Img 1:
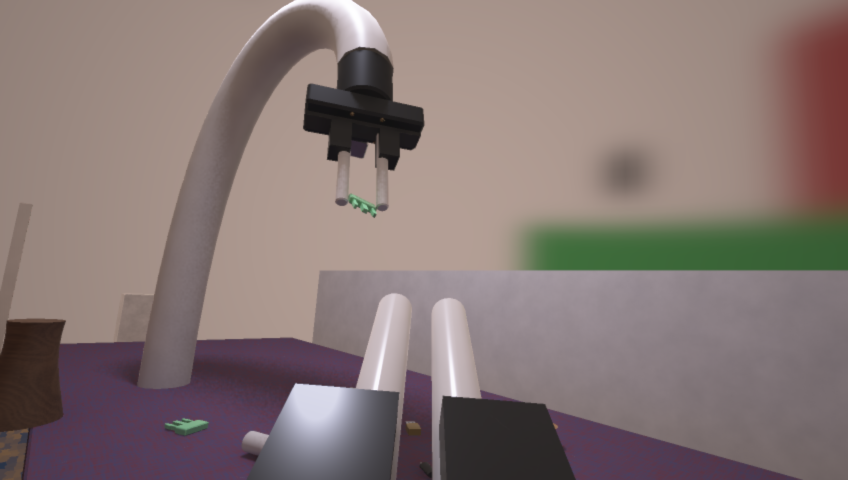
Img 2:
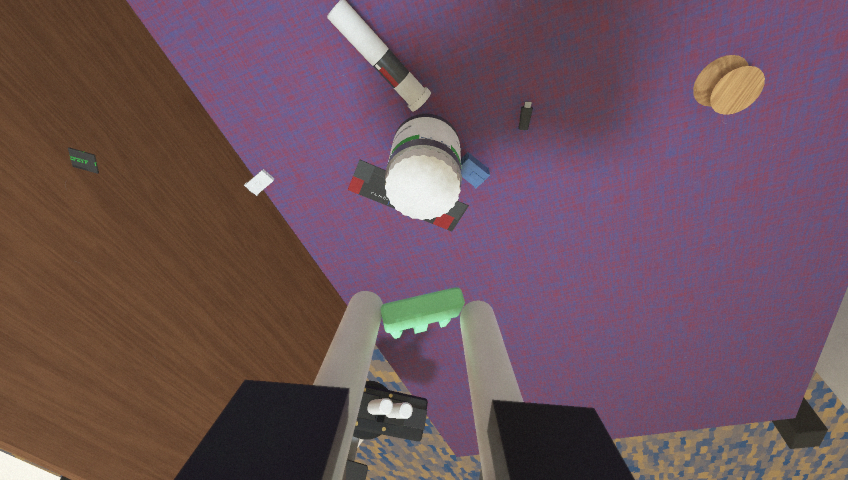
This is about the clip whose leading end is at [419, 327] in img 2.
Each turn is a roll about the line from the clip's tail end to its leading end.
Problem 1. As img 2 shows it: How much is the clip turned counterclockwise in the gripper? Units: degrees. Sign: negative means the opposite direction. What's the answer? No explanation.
+18
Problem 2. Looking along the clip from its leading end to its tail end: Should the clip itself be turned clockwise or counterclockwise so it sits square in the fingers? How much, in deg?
Counterclockwise, 18°
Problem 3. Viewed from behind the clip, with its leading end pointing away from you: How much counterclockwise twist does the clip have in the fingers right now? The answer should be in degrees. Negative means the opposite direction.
+18
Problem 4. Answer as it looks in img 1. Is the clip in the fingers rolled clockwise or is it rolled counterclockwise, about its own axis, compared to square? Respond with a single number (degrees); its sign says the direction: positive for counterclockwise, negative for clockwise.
-18
